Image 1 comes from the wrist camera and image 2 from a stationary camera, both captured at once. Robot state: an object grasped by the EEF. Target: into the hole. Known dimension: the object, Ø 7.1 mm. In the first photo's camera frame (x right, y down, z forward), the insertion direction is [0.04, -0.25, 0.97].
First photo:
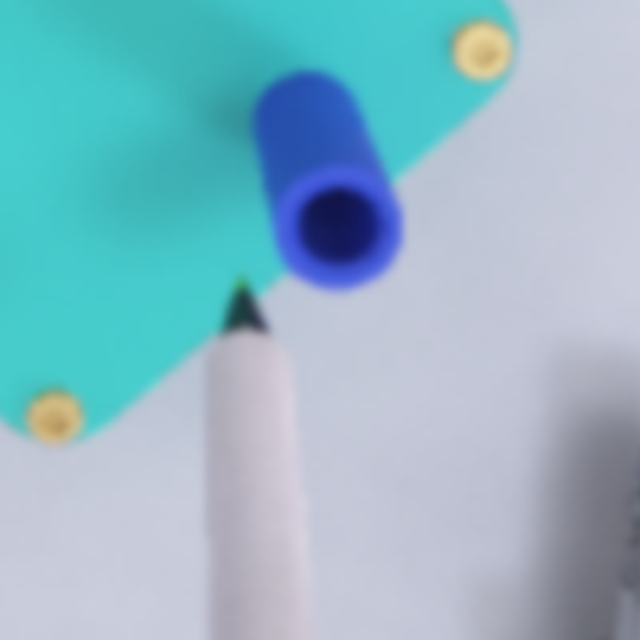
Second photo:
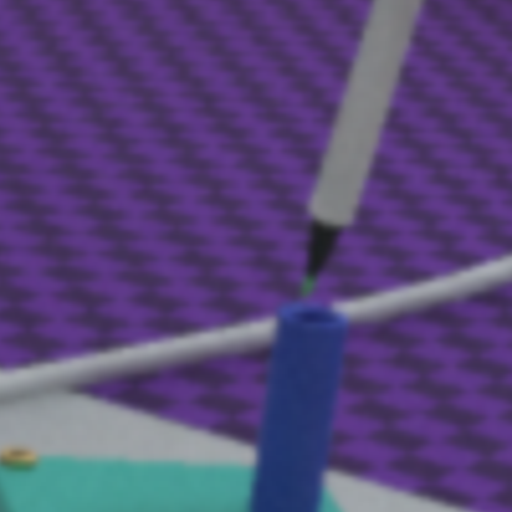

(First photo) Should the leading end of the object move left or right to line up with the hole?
Right

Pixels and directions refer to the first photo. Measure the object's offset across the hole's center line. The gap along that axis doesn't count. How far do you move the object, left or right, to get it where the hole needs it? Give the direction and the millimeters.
9.5 mm right
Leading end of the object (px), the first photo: x=241, y=276
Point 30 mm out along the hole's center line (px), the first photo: x=377, y=357
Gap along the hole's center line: 5.7 mm
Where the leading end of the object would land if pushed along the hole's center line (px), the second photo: x=299, y=329
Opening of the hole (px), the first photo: x=338, y=229
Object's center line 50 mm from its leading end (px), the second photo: x=392, y=17
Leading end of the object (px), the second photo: x=304, y=296

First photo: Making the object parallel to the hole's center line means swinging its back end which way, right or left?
Right
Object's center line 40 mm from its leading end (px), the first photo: x=257, y=565
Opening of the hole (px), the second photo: x=313, y=314
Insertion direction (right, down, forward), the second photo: [-0.16, 0.96, 0.23]
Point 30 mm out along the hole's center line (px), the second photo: x=339, y=141

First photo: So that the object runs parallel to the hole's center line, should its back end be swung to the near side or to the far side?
Near side

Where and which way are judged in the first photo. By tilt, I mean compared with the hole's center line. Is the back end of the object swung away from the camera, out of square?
Yes
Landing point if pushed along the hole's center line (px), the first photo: x=238, y=254
